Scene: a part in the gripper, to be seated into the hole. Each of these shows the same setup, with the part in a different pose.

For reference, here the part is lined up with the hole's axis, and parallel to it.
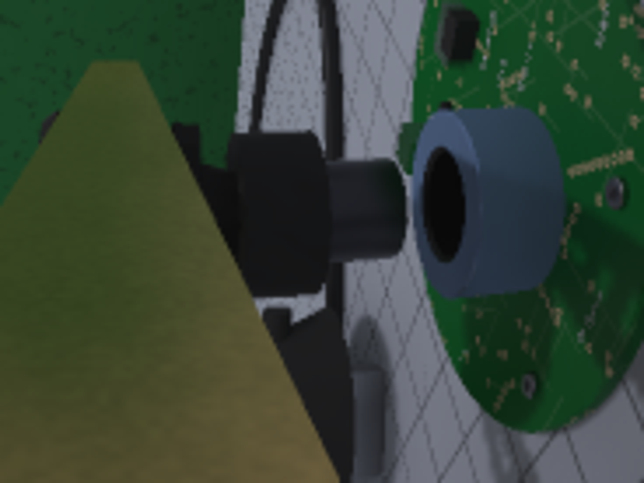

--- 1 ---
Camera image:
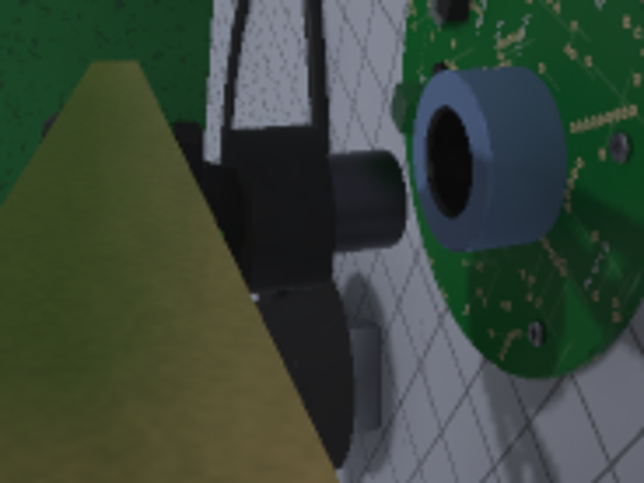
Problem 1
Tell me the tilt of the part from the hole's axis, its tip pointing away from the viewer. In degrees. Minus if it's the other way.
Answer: 0

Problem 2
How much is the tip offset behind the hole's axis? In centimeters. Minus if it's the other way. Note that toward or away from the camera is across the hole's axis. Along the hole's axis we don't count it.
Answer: -0.12

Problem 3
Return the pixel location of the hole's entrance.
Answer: (447, 162)

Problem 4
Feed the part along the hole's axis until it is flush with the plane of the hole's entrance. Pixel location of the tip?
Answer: (453, 191)

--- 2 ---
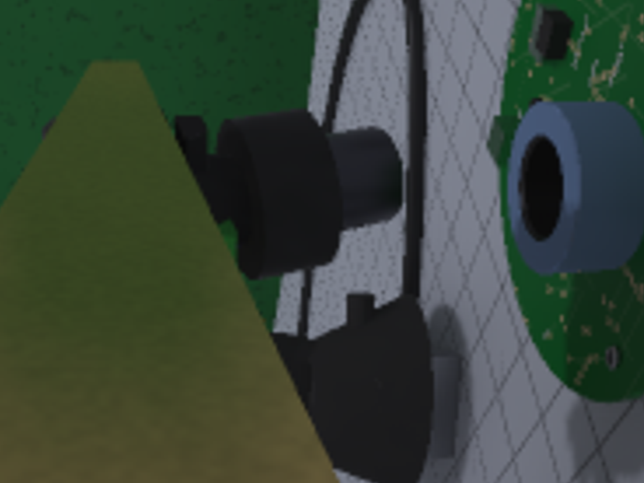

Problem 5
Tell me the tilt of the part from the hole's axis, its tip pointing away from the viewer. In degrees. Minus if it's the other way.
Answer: 11

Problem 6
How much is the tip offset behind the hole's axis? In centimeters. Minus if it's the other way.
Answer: -0.21

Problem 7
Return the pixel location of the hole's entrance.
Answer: (539, 187)

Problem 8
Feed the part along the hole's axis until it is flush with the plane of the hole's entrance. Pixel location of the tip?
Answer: (545, 170)

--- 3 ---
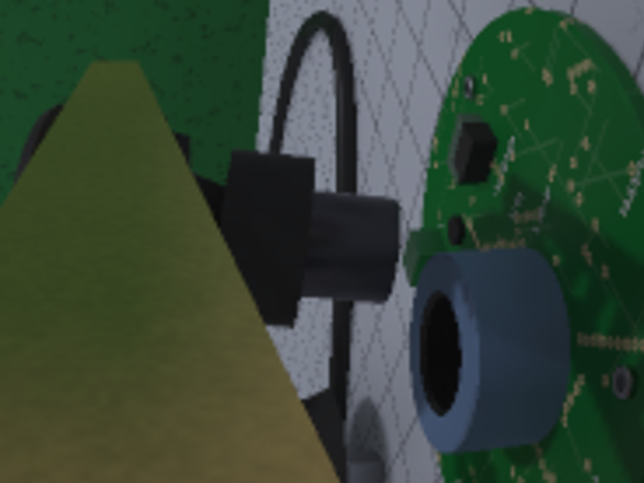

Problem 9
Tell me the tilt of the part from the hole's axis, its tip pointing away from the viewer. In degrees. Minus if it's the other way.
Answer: -7

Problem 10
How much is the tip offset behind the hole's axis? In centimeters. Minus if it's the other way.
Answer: 0.05

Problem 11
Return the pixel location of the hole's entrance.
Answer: (438, 353)

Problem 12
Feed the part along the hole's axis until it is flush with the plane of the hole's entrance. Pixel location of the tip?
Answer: (435, 249)

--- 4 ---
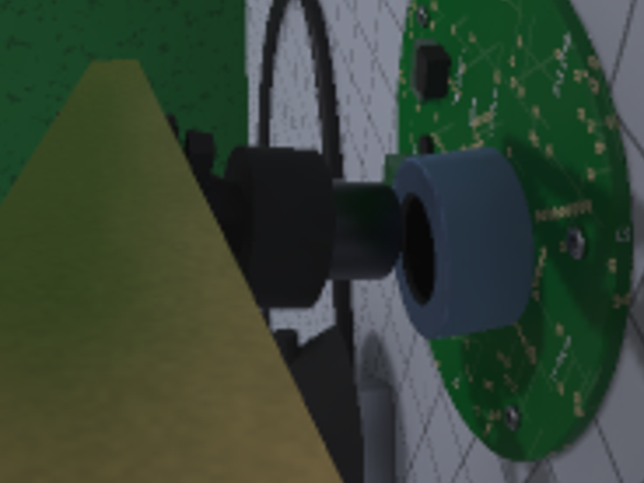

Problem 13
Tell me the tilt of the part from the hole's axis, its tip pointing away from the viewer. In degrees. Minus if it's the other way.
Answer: 9

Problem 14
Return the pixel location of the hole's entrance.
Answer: (416, 249)

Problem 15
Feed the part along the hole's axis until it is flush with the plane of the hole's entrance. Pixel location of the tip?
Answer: (413, 227)

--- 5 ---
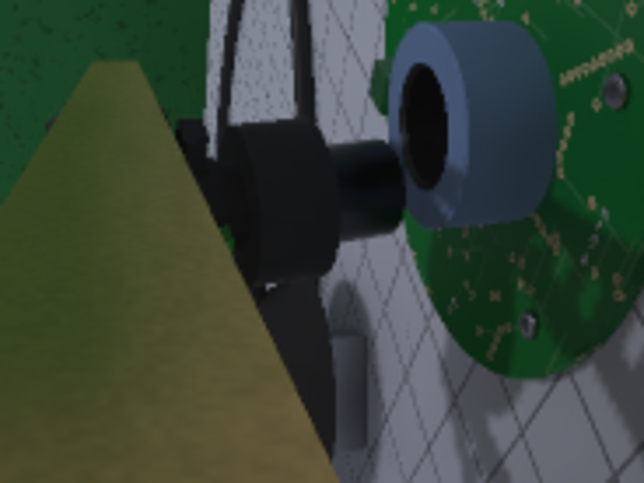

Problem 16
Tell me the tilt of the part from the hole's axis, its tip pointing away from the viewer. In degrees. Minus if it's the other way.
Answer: 5

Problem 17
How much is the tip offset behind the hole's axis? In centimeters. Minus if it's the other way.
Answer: 1.42

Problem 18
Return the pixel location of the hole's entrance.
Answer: (422, 126)

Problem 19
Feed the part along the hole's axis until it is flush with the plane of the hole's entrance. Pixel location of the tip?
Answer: (390, 186)

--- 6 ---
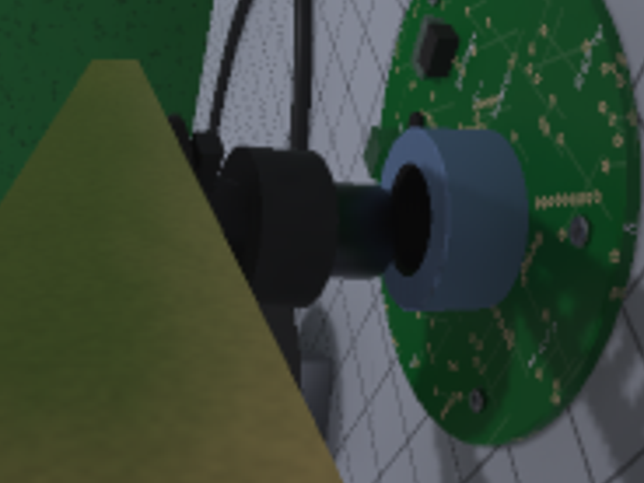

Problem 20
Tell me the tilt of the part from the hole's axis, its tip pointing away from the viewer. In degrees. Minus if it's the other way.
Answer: 8

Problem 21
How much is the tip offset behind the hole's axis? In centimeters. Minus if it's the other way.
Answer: 0.36

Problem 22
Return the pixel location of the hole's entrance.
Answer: (407, 219)

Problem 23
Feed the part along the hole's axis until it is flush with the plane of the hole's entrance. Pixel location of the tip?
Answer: (398, 231)

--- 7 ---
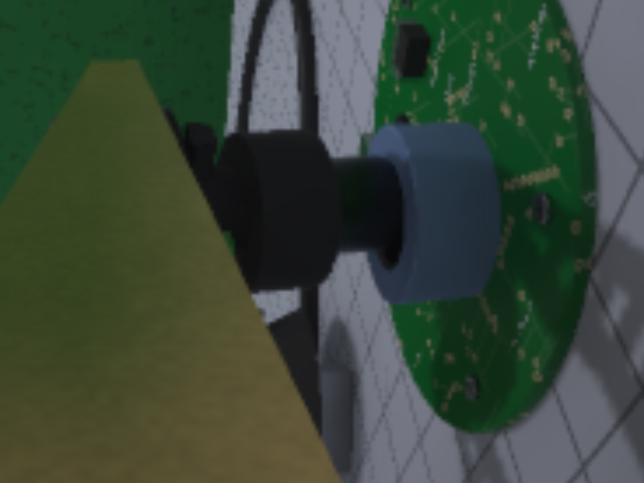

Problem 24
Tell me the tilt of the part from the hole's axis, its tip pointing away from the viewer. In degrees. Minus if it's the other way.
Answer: 10

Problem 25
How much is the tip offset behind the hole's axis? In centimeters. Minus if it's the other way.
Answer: -0.13

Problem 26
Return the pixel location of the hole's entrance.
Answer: (386, 214)

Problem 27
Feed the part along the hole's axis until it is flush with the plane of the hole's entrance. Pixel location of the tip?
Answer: (388, 201)
